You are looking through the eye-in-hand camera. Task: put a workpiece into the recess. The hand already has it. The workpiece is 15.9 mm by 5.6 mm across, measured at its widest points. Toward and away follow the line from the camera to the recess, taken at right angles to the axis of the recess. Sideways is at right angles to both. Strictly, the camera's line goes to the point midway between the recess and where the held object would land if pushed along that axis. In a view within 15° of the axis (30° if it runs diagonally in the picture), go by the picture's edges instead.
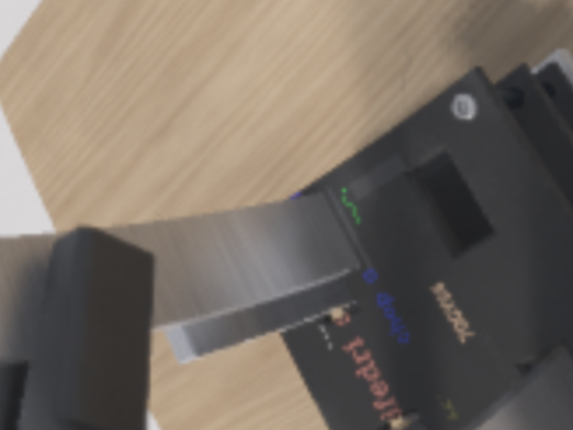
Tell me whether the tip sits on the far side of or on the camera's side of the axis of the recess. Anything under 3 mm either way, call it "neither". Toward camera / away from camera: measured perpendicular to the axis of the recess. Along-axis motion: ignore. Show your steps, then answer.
Tip at [331, 234], recess at [449, 202]
Gap along the axis ≈ 19.1 mm
Pushed straight in, it lands at [385, 218]
Its miss has a component of 65.5 px away from the camera
Scale that way ≈ 4.4 px/mm
Offset = 65.5 / 4.4 = 14.9 mm
Answer: Far side
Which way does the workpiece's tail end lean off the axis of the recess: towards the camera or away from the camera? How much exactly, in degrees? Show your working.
If it were straight, the workpiece would be seen about 36° from end-on
It's seen about 36° from end-on
Its tail end leans 36 - 36 = 0°
Answer: 0 deg
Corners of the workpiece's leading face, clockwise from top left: [306, 206], [322, 195], [358, 263], [340, 273]
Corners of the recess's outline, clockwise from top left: [407, 172], [443, 148], [493, 232], [455, 255]
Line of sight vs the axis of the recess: 28 deg
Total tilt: 0 deg
